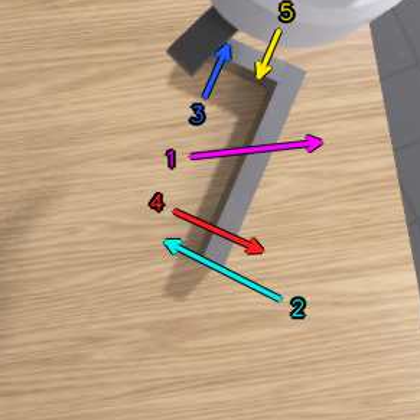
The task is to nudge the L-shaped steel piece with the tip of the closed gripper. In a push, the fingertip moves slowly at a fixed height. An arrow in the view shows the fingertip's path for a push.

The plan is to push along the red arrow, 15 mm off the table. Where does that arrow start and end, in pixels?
From (175, 211) to (260, 250)

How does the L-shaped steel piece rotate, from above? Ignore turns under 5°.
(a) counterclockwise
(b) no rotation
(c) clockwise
a
